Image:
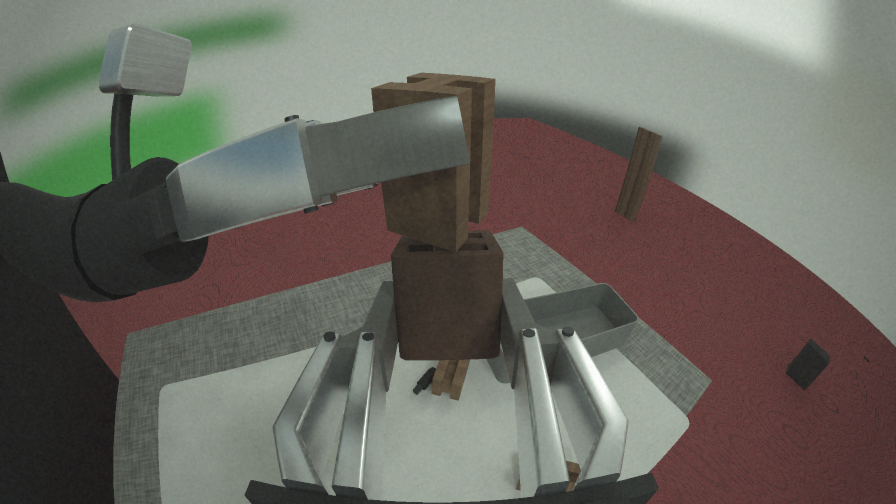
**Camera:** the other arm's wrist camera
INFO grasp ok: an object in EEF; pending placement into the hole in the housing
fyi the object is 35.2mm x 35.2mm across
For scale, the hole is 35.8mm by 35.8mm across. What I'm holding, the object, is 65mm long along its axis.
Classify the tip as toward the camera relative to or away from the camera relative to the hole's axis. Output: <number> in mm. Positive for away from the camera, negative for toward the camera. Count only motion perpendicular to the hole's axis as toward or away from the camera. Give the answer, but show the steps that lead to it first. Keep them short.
Tip at (439, 220), hole at (447, 241)
Gap along the axis ≈ 9.9 mm
Pushed straight in, it lands at (440, 241)
Its miss has a component of 0.2 px away from the camera
Scale that way ≈ 0.48 px/mm
Offset = 0.2 / 0.48 = 0.4 mm
So: 0.4
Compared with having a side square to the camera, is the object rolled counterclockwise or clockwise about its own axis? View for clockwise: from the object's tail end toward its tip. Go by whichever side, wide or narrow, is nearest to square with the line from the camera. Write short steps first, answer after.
Across its tip, its midline runs from (408, 211) to (473, 230)
Square to the camera, that would run from (402, 222) to (476, 219)
So it's rolled about 30° clockwise
So: Clockwise
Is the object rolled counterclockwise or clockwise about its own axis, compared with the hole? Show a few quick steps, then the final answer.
Across its tip, its midline runs from (408, 211) to (473, 230)
Matched to the hole, that would run from (402, 221) to (476, 220)
So it's rolled about 28° clockwise
So: Clockwise
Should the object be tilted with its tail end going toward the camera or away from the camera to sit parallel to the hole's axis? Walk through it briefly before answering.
If it were straight, the object would be seen about 80° from end-on
It's seen about 56° from end-on
Its tail end leans 80 - 56 = 24° toward the camera, so its tip points away from the camera
So: Away
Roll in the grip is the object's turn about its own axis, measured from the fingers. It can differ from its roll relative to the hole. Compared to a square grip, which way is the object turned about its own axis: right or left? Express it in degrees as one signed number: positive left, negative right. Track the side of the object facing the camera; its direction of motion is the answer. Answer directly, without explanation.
28
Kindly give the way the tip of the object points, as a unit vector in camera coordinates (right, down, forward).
[0.01, 0.78, 0.63]
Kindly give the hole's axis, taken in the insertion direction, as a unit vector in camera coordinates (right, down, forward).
[0.02, 0.96, 0.26]
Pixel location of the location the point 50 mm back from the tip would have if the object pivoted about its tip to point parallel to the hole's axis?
(436, 114)
